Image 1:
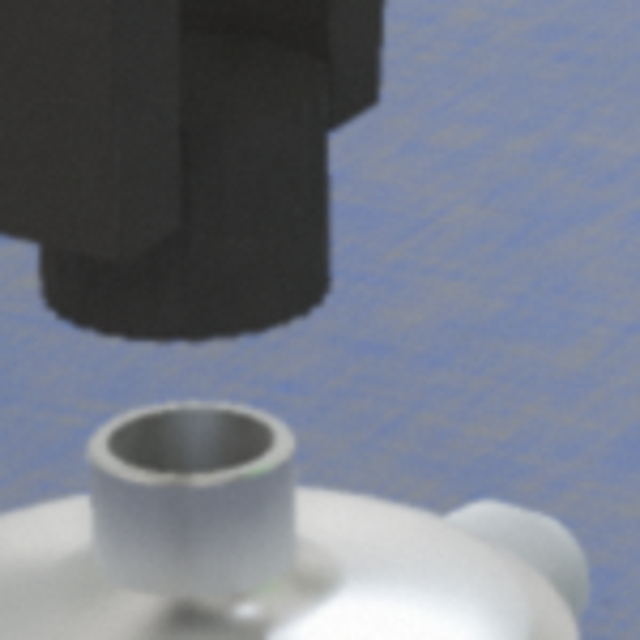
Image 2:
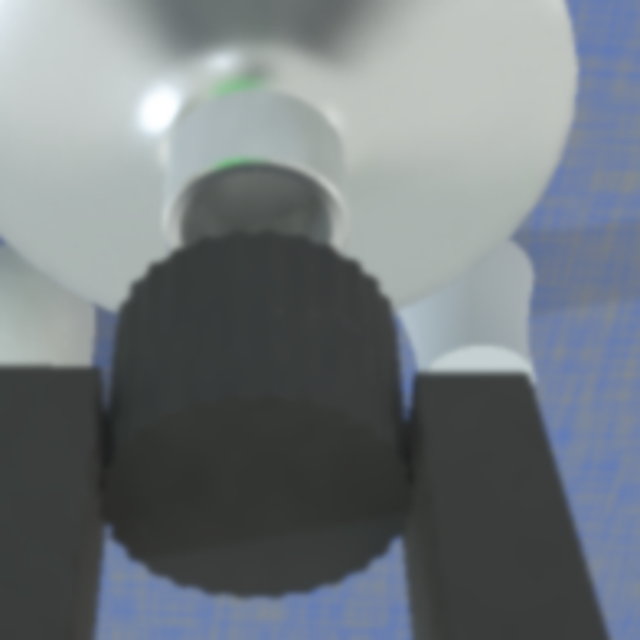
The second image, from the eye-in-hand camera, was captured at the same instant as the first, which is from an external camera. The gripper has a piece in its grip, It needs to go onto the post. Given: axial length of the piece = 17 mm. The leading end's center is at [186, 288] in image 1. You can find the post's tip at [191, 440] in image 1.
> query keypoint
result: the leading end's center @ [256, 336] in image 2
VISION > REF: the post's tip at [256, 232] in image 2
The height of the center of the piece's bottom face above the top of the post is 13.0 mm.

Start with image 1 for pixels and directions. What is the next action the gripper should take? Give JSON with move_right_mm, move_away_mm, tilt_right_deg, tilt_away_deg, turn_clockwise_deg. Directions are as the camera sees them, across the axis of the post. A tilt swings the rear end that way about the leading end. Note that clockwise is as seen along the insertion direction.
{"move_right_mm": -0.1, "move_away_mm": 0.0, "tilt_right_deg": 0, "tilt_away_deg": 0, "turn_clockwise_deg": 0}

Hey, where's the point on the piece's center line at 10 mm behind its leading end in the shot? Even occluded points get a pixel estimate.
[181, 167]

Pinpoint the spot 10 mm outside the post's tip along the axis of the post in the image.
[186, 323]

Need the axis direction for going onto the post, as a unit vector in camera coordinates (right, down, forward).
[0.02, 0.90, 0.44]

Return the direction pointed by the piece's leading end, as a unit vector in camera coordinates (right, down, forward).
[0.02, 0.90, 0.45]

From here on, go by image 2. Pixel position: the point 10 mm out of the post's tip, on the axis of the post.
[256, 311]

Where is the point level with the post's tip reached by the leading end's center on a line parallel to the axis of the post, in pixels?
[256, 231]

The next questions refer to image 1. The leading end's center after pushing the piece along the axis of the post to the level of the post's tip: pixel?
[191, 440]
